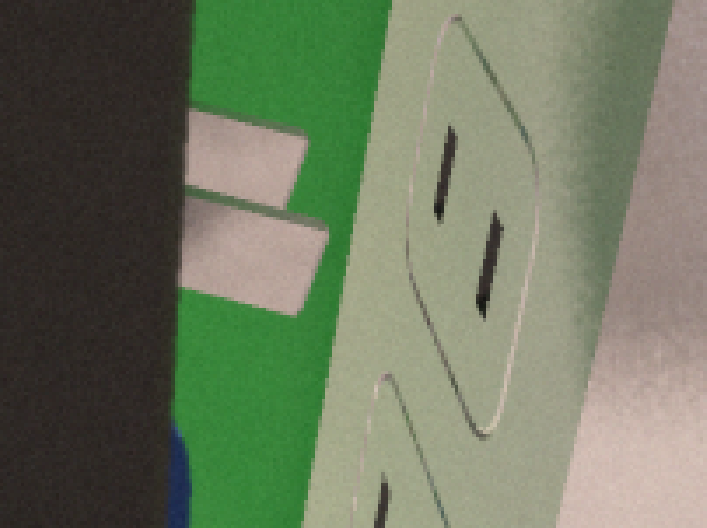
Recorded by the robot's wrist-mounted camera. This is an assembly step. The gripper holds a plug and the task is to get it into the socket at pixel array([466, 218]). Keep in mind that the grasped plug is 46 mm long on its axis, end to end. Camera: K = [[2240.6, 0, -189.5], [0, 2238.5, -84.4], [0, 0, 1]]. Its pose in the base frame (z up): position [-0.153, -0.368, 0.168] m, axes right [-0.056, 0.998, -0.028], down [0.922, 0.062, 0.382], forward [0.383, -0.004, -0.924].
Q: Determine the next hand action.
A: Swing the plug's rear end 11° toward the bottom of the picture, pivoting on its tip. Shift the plug 0.8 mm toward the top of the picture and 11.2 mm to the far side. Then push it straight in.
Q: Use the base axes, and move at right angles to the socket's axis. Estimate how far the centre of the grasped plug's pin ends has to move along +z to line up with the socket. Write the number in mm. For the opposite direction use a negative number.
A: -10.1
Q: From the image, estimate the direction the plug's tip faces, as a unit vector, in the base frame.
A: [0.17, 0.98, 0.08]
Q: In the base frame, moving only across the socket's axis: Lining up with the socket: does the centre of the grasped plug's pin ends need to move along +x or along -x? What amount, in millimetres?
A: 4.7 mm +x
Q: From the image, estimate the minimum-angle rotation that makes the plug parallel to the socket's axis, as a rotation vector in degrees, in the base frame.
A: [-5, 0, 10]
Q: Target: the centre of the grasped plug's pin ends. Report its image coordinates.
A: [305, 220]
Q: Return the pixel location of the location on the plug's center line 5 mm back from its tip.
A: [231, 201]
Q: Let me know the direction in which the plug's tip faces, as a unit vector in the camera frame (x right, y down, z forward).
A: [0.97, 0.25, -0.02]
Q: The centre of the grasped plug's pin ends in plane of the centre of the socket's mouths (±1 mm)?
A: no
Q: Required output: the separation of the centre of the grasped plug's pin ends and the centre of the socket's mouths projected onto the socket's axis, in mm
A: 13.8
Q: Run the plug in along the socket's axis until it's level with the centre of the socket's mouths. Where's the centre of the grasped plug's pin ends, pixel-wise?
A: [516, 233]
